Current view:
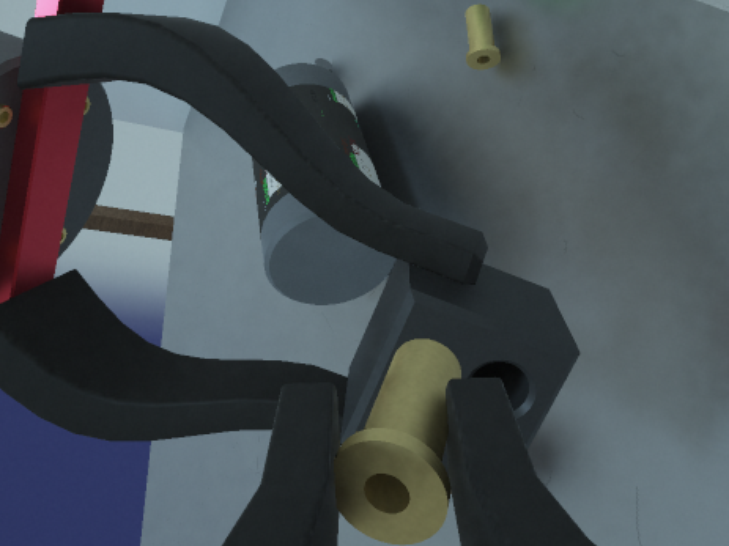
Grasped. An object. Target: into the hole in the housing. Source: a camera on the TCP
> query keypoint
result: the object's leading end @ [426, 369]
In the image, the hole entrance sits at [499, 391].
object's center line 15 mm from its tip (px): [402, 444]
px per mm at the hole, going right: 6.0
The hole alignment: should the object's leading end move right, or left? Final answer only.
right
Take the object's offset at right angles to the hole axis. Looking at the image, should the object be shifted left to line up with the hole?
No
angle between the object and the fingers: 16°
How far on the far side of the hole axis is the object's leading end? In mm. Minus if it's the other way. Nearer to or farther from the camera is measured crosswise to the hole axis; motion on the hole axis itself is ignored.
-18.8
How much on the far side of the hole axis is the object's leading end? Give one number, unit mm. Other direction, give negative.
-18.8
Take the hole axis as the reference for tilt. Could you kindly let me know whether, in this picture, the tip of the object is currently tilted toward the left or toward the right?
The tip is tilted toward the right.
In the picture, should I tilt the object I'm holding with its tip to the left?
Yes
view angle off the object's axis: 35°
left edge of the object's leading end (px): [393, 370]
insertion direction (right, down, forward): [0.06, -0.26, 0.96]
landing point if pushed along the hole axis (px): [421, 300]
